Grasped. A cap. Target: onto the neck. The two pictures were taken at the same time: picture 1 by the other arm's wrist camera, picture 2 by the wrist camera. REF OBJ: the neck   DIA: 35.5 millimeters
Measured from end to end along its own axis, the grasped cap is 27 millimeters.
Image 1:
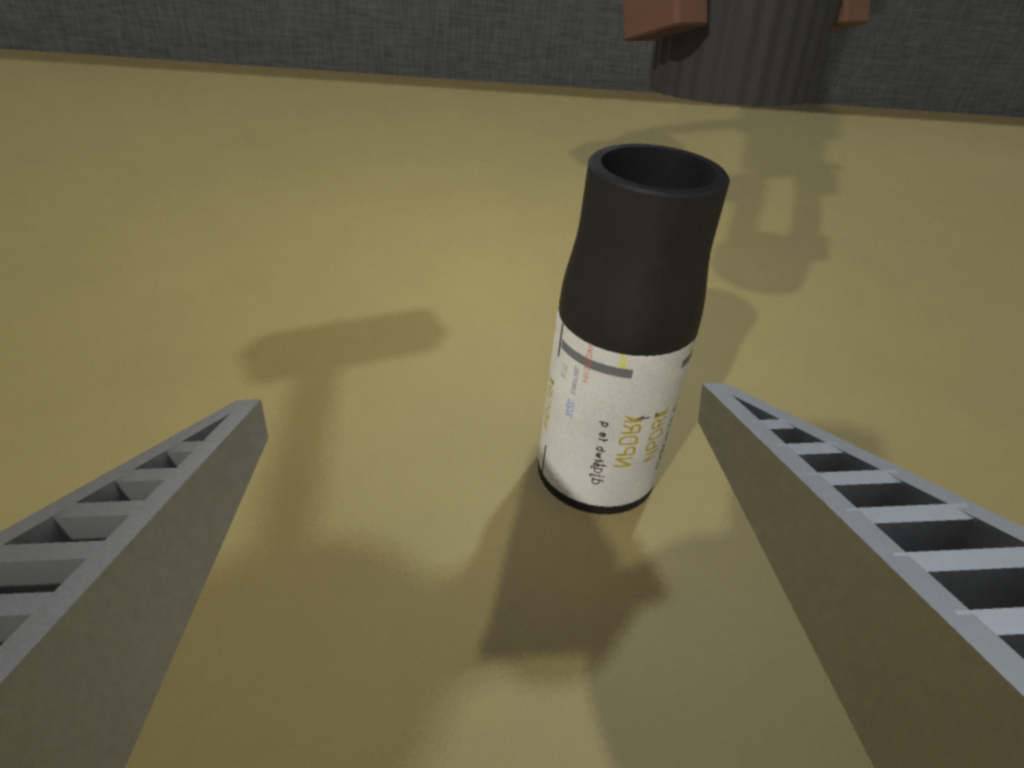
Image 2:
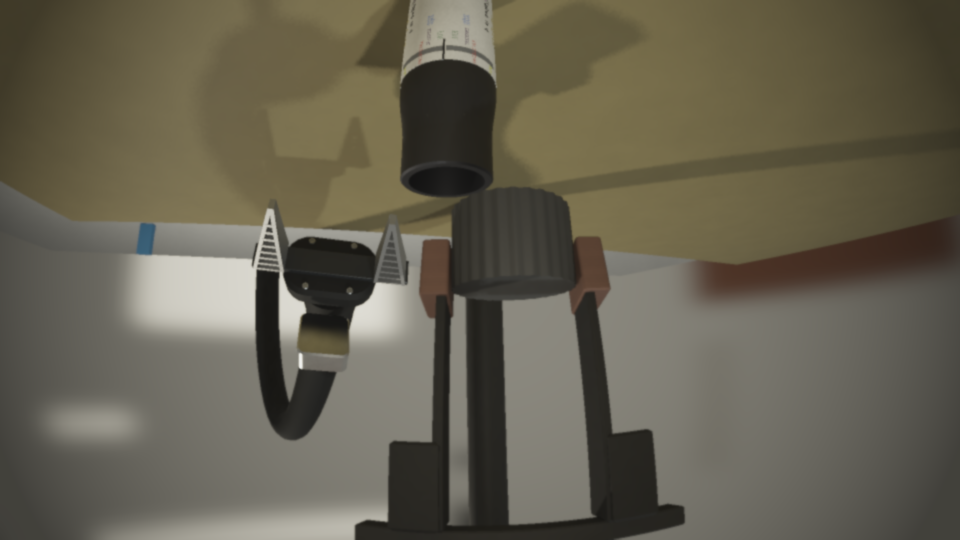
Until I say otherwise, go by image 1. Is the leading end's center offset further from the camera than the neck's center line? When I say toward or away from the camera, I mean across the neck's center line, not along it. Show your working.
Image 1: leading end at [728, 90], neck at [658, 166]
Image 2: leading end at [510, 213], neck at [446, 182]
Let g be the gap along the axis, d the offset away from image 1's camera, and s the offset to the right in image 1
s ≈ 12.7 mm
In image 1 it looks 20.7 mm out along the axis: 0.95 g + 0.32 d - 0.01 s = 20.7
In image 2 it looks 10.4 mm out along the axis: 0.93 g - 0.31 d + 0.22 s = 10.4
Solving: g = 15.0 mm, d = 20.5 mm
So: Yes
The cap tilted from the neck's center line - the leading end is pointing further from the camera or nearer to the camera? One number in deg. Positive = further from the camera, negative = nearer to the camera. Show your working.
Leading end at [728, 90]
10 mm back along its center line: [736, 47]
If it were straight, that would be at [739, 48]
The difference has a component of 0.6 px further from the camera
At about 0.76 px/mm, that's 0.6 / 0.76 = 0.8 mm
Its rear end leans asin(0.8 / 10) = 5° that way, so its leading end points nearer to the camera
So: -5
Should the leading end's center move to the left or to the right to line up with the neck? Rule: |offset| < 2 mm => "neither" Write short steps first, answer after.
Leading end at [728, 90], neck at [658, 166]
Gap along the axis ≈ 15.1 mm
Pushed straight on, it lands at [713, 149]
Its miss has a component of 49.6 px to the right
Scale that way ≈ 3.91 px/mm
Offset = 49.6 / 3.91 = 12.7 mm
So: Left
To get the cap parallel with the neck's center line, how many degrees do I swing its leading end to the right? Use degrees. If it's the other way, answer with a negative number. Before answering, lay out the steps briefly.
Leading end at [728, 90]
10 mm back along its center line: [736, 47]
If it were straight, that would be at [739, 48]
The difference has a component of 2.6 px to the left
At about 4.14 px/mm, that's 2.6 / 4.14 = 0.6 mm
Its rear end leans asin(0.6 / 10) = 3° that way, so its leading end points to the right
So: -3
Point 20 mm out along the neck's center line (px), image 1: [676, 81]
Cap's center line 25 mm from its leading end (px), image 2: [513, 283]
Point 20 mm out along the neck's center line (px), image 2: [446, 233]
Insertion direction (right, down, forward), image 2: [-0.02, -0.99, 0.15]
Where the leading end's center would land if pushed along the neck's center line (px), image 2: [508, 173]
